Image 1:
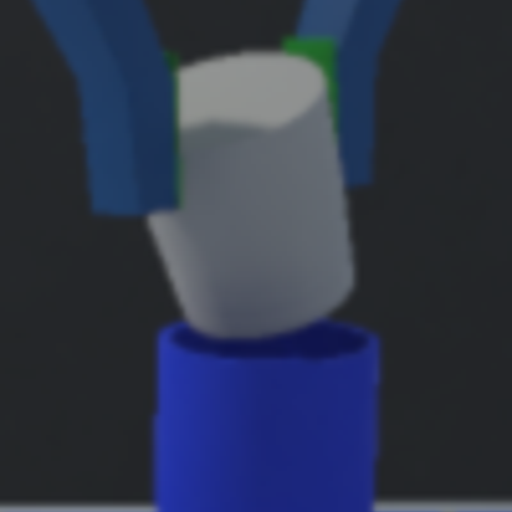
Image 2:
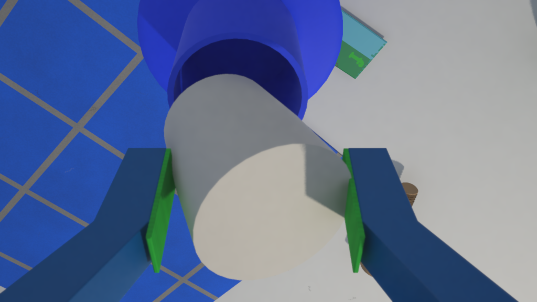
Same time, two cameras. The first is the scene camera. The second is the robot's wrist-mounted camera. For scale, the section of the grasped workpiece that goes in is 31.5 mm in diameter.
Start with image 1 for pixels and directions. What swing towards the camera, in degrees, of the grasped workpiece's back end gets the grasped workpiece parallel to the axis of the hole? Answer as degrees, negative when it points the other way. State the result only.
-16

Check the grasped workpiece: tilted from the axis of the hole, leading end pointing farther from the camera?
yes

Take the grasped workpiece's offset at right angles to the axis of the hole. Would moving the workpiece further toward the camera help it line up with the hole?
Yes

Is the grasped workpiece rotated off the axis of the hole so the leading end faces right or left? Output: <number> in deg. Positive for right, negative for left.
14

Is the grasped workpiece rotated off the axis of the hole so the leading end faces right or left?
right
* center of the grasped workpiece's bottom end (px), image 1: (269, 294)
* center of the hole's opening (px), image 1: (269, 339)
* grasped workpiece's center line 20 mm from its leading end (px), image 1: (242, 186)
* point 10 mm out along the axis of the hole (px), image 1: (271, 278)
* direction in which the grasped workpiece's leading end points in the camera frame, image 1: [0.18, 0.87, 0.46]
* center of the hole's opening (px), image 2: (238, 98)
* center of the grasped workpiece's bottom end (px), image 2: (219, 125)
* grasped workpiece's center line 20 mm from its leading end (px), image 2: (248, 172)
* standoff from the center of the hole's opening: 6.0 mm
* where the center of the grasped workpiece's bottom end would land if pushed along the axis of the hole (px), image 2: (221, 113)
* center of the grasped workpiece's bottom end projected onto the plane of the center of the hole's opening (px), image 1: (268, 331)
